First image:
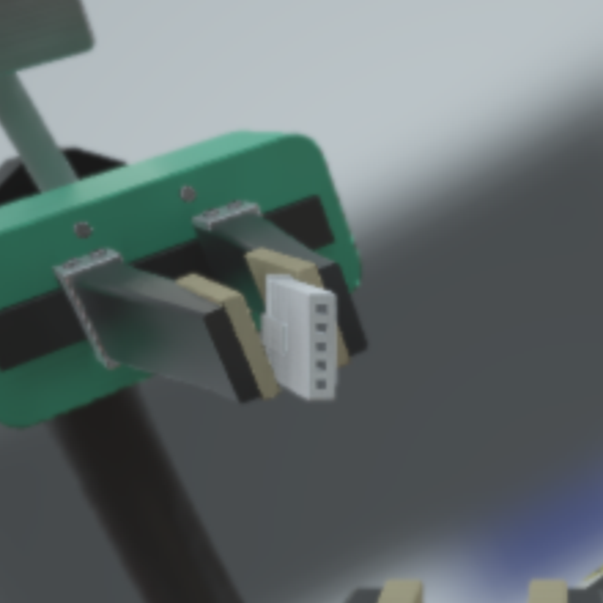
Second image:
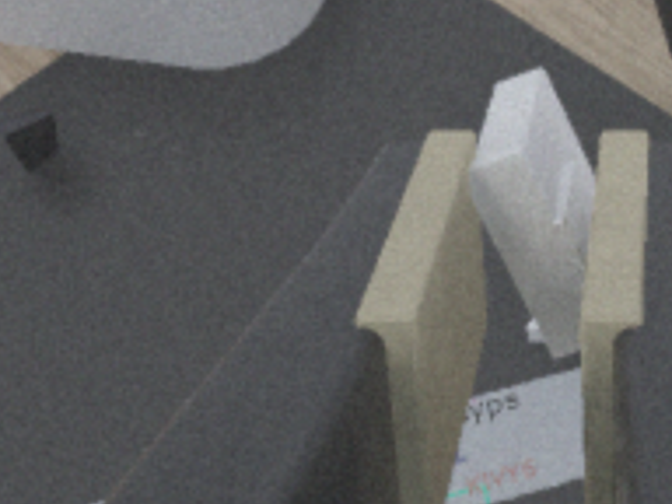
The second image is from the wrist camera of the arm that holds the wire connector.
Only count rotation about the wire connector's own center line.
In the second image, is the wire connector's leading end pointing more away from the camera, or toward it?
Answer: Away

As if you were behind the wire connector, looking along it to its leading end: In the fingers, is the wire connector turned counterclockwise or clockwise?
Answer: Counterclockwise

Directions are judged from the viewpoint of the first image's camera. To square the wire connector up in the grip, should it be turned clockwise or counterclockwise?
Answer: Counterclockwise

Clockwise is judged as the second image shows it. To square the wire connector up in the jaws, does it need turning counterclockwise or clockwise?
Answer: Clockwise
